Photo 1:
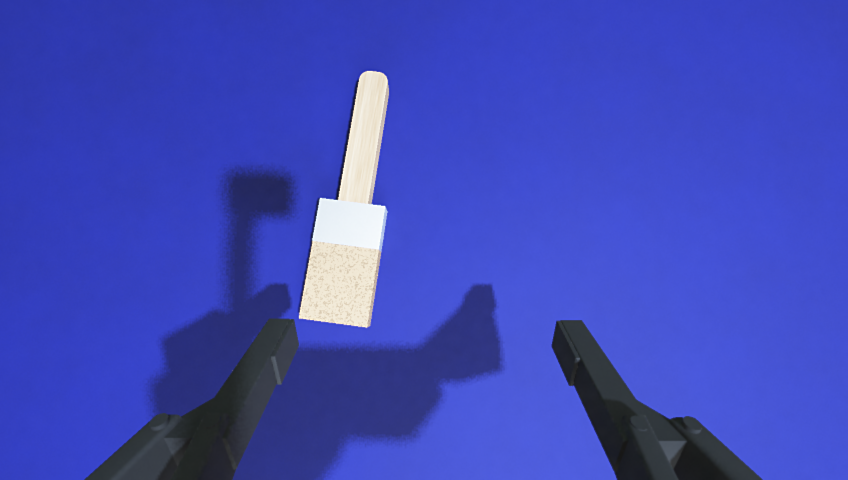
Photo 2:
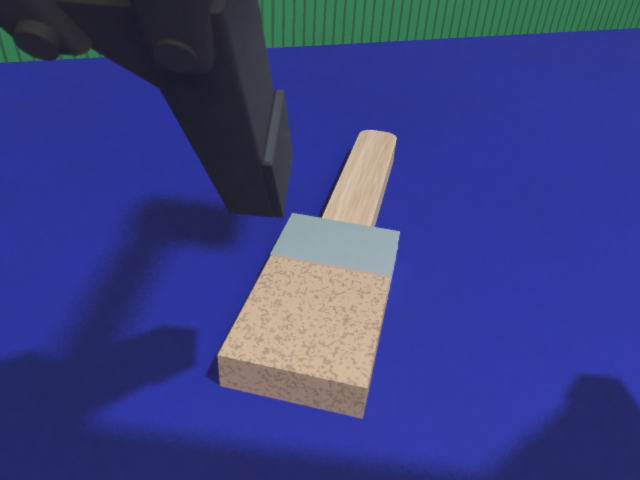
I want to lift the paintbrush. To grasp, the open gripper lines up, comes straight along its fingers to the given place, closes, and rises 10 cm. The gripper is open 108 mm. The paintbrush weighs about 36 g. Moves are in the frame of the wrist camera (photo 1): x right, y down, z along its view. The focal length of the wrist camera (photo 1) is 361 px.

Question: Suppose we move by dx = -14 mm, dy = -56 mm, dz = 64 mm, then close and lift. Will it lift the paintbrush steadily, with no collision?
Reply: Yes

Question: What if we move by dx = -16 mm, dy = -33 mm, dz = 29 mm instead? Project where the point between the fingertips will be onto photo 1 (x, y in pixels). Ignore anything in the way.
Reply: (394, 251)

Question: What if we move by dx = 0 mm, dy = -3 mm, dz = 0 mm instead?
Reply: (425, 325)

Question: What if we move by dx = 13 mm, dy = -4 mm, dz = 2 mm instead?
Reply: (454, 323)

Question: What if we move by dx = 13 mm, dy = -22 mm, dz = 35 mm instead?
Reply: (449, 272)
